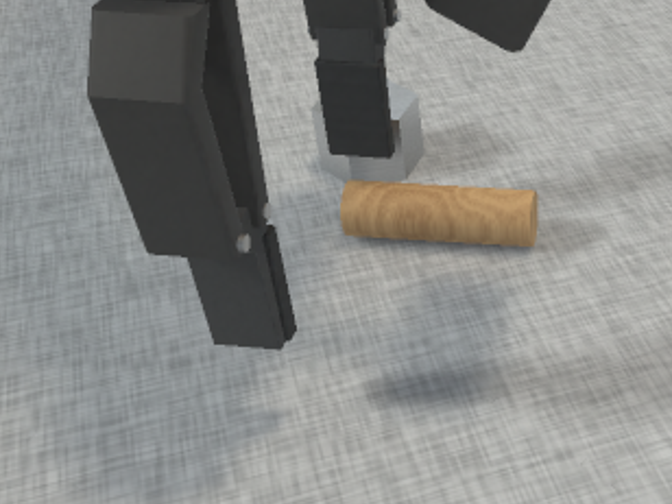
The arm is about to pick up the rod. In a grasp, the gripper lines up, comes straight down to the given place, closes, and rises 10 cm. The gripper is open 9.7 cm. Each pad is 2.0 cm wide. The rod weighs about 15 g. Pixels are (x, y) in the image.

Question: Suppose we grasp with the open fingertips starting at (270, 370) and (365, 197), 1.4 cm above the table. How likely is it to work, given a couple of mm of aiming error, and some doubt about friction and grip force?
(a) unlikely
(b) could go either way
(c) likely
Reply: a
